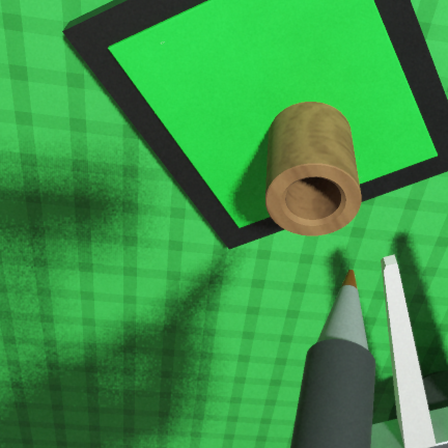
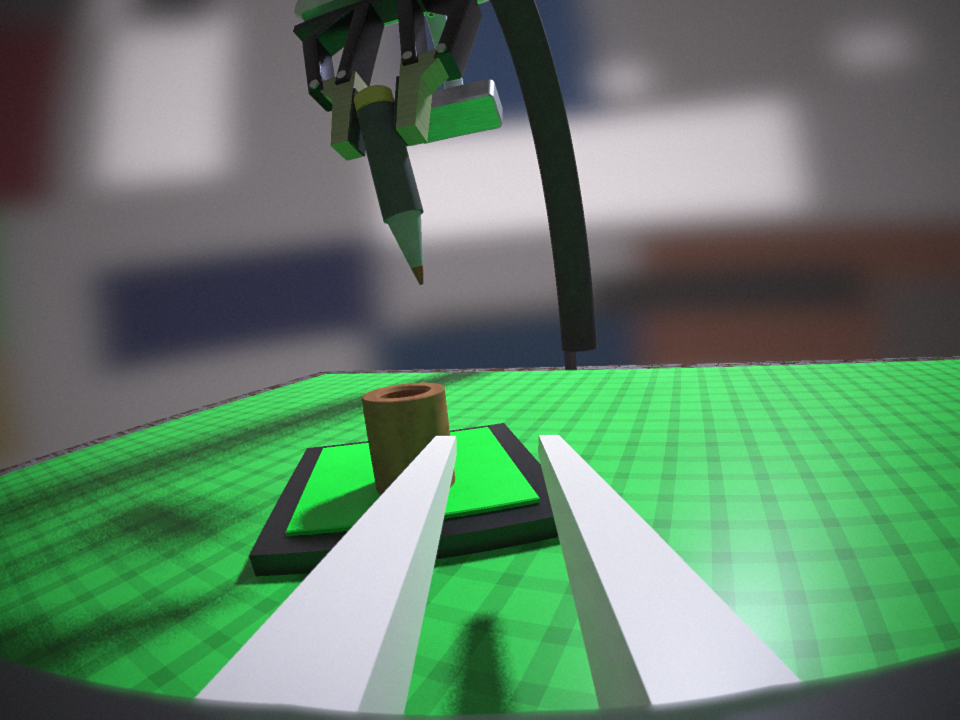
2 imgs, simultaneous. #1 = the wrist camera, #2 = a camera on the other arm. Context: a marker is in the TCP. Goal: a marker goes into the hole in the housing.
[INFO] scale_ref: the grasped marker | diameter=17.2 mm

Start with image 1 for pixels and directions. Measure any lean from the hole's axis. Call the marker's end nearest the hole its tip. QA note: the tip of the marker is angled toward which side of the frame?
Right
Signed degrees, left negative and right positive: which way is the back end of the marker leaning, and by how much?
-10°
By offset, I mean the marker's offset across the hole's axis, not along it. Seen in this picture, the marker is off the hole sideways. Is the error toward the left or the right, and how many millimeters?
Toward the right, 10.0 mm
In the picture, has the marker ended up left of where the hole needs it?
No
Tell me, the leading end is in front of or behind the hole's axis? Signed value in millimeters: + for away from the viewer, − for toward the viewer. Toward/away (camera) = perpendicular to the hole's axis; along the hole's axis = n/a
-9.3
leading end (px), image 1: x=351, y=271
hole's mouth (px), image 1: x=313, y=202
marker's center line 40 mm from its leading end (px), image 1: x=336, y=401
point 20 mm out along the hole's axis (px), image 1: x=315, y=242
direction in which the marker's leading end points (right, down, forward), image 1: [0.14, -0.57, 0.81]
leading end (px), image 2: x=421, y=284
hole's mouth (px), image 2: x=402, y=391
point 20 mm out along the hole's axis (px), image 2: x=396, y=342
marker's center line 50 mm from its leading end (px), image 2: x=391, y=171
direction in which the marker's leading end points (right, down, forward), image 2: [0.26, 0.96, 0.09]
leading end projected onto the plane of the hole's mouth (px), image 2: x=432, y=385
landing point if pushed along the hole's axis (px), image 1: x=340, y=179
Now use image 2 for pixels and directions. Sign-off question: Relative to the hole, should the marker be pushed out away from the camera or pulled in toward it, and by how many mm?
In toward the camera, 5.6 mm
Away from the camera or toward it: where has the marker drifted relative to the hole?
Away from it
